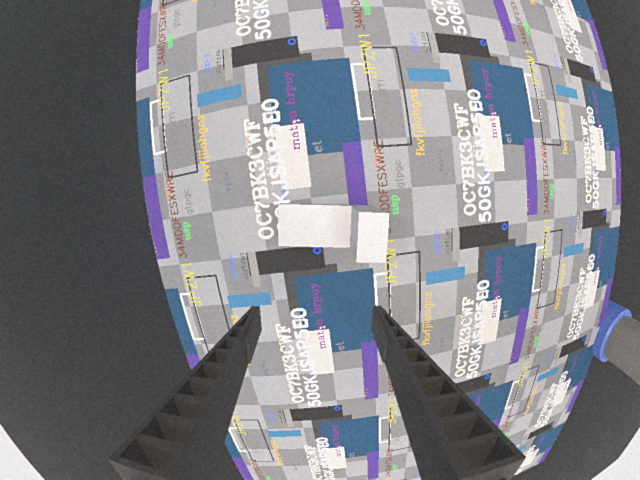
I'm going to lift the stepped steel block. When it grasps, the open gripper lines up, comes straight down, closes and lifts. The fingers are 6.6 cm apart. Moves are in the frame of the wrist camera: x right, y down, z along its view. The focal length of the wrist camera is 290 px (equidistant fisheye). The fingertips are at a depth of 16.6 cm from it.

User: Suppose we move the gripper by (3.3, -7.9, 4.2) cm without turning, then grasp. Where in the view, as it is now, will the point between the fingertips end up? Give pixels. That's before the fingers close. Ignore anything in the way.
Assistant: (362, 195)

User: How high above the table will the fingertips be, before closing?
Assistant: 2.3 cm

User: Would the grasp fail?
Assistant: Yes.

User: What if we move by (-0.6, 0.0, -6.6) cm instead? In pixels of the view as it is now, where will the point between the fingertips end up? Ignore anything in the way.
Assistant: (297, 365)

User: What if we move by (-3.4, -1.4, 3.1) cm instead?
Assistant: (267, 286)

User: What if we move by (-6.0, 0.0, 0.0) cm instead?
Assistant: (219, 315)

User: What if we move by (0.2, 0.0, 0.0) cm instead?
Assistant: (319, 318)
